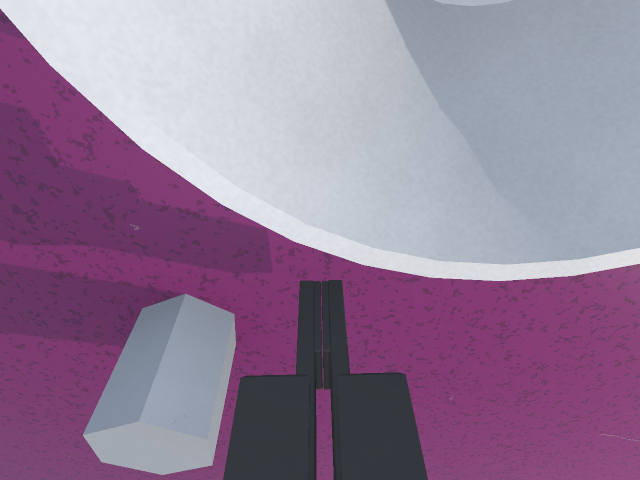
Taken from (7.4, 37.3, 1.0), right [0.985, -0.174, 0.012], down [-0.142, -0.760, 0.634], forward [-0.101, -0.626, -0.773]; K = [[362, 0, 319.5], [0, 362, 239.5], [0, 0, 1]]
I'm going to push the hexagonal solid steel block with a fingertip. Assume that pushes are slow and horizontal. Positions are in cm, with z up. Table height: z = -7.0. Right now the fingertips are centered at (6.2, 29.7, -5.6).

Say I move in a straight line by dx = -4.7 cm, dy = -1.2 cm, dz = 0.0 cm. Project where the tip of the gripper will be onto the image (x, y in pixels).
(180, 345)

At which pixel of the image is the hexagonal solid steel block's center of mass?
(174, 380)

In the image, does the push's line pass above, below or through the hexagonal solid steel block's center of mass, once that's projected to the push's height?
Above it

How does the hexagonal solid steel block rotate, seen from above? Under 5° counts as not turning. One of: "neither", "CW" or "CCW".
CCW
